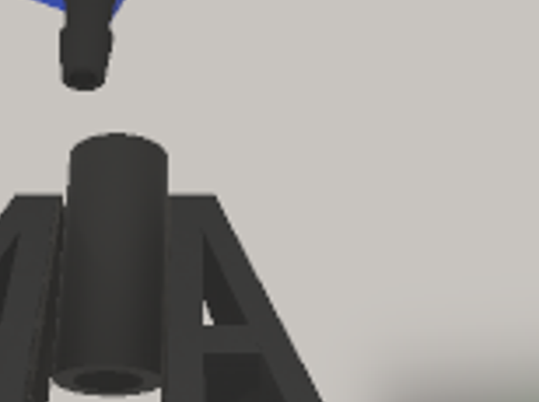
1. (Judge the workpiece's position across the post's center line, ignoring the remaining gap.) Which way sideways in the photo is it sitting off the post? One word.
right
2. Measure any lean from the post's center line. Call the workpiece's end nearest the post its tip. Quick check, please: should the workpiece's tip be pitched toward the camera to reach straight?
No
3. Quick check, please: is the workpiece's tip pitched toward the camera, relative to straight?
Yes
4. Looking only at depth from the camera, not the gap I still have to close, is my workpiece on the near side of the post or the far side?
It's on the near side.
